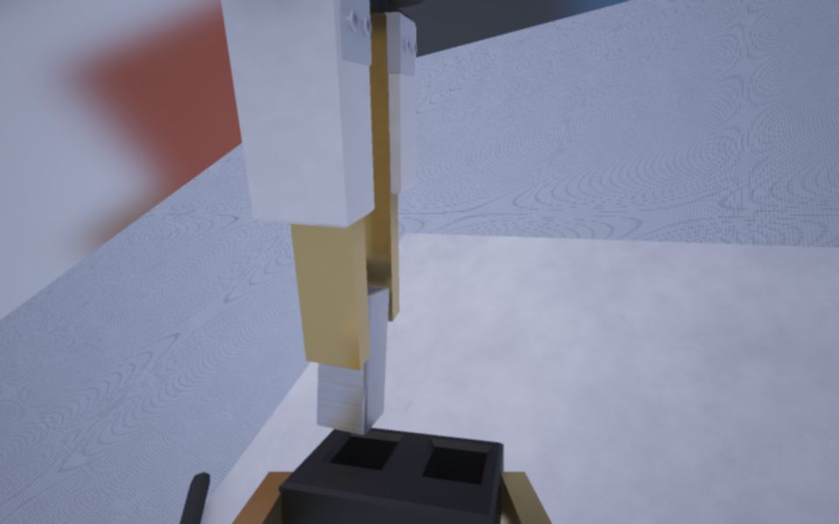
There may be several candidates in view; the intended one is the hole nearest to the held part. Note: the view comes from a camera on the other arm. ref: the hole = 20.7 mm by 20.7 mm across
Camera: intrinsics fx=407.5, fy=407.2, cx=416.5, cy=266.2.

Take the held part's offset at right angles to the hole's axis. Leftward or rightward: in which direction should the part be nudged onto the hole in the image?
Rightward
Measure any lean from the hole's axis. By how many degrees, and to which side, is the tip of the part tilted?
4° to the left
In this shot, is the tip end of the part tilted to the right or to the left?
It's tilted to the left.
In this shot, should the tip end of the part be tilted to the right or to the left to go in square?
It should be tilted to the right.
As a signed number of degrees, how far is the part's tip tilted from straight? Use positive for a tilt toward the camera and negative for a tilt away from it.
-2°
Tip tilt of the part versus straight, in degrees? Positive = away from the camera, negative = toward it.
+2°
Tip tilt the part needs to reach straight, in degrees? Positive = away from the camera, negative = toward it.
-2°
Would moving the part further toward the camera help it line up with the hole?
Yes
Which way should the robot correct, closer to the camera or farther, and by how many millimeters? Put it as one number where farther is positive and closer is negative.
-1.7 mm
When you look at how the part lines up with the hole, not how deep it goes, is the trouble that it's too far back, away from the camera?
Yes
